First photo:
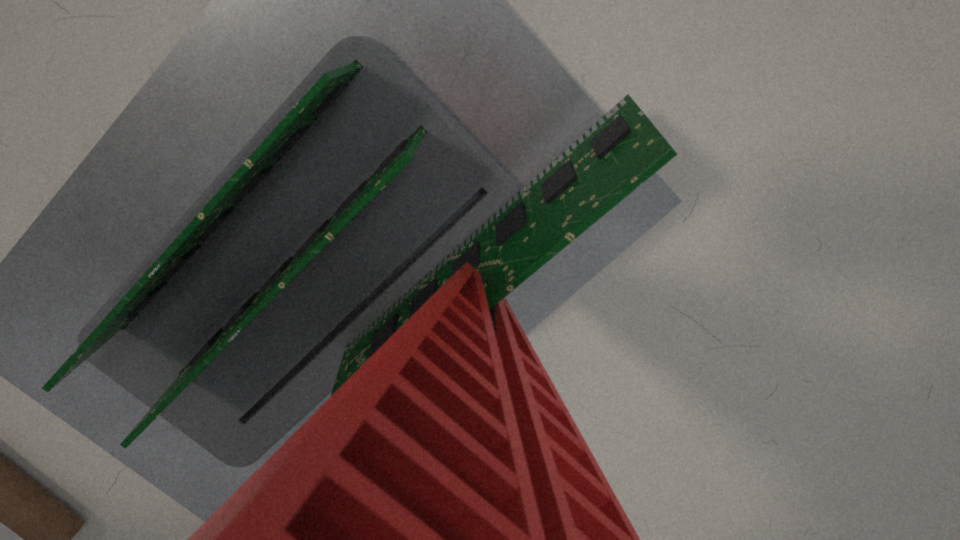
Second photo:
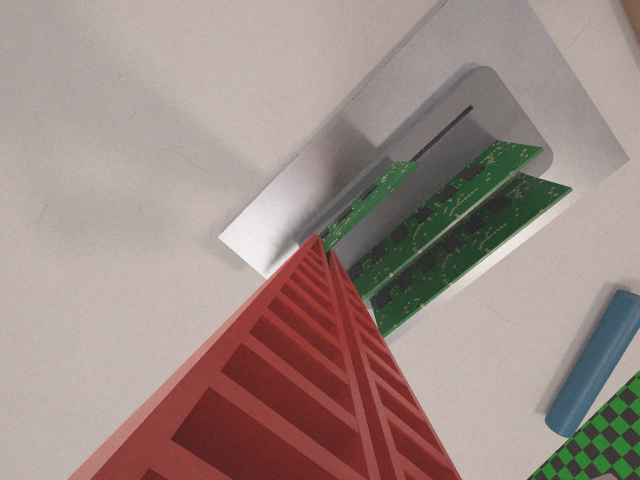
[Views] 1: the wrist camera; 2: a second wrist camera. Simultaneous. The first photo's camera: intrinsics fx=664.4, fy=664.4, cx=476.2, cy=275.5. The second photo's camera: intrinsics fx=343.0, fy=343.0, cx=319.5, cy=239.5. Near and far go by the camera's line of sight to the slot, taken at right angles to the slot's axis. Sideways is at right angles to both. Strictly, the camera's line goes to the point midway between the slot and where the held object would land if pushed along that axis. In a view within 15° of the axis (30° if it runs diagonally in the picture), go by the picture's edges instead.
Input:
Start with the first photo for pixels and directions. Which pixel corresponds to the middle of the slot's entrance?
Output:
(354, 314)
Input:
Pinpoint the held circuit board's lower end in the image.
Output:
(475, 234)
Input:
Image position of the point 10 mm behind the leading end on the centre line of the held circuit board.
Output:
(475, 252)
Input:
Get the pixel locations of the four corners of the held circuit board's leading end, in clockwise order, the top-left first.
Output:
(352, 340), (619, 101), (623, 106), (356, 343)
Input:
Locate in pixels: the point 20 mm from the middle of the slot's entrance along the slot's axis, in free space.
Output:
(339, 349)
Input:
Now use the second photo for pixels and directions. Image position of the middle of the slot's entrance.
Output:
(388, 183)
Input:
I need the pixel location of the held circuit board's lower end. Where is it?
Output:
(320, 234)
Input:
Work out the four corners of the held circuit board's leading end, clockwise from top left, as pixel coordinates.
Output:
(255, 295), (389, 165), (391, 167), (257, 297)
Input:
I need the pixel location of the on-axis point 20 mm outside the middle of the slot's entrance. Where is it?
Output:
(398, 192)
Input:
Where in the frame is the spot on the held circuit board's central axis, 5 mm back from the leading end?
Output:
(320, 236)
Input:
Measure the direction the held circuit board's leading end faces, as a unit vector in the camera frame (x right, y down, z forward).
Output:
[0.00, -0.22, 0.98]
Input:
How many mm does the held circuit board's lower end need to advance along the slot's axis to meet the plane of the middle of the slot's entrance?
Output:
4.4 mm
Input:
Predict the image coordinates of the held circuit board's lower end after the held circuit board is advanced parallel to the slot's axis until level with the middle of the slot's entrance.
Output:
(320, 231)
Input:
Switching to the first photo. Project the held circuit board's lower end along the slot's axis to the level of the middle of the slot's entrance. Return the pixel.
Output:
(475, 229)
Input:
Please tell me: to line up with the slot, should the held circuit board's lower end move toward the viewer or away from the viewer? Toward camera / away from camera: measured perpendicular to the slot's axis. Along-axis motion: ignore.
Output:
away
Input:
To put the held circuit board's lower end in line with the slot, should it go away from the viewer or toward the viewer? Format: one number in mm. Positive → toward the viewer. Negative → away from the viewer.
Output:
-32.1
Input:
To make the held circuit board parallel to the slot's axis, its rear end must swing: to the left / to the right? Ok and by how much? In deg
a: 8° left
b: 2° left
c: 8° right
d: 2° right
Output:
b
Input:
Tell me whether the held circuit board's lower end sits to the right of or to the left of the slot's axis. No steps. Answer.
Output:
right
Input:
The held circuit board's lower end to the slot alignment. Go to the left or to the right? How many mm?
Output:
24.3 mm left
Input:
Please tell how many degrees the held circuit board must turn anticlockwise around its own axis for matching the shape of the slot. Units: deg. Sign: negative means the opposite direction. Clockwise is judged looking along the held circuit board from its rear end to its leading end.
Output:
0
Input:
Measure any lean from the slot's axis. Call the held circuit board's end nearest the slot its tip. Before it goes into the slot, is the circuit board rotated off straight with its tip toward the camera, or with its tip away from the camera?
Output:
It's rotated with its tip toward the camera.
